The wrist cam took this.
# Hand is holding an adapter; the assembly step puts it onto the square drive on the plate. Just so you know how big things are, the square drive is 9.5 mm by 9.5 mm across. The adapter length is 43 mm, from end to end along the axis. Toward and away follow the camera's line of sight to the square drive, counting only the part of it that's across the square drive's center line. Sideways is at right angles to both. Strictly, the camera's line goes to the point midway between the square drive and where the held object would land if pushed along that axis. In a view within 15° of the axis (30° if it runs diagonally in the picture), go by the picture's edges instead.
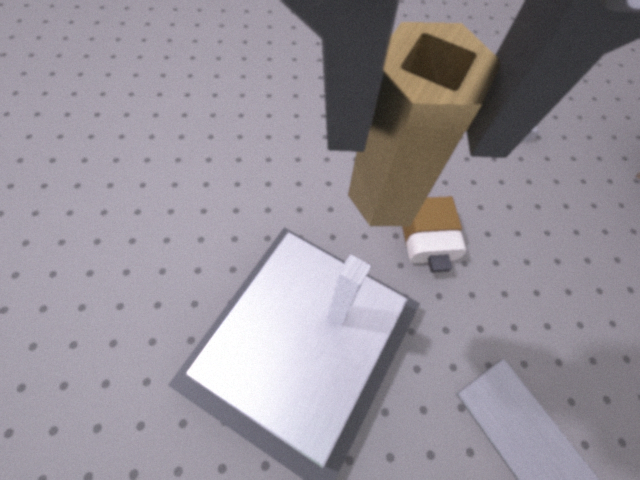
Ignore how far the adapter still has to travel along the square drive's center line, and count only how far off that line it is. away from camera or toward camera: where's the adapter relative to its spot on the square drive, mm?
toward camera, 0.9 mm
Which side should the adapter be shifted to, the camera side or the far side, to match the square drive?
The far side, 0.9 mm.
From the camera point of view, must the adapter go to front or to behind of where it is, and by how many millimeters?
To behind, 0.9 mm
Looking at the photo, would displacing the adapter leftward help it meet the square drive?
Yes
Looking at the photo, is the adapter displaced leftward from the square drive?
No
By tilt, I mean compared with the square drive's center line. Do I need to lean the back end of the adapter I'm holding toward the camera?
No.
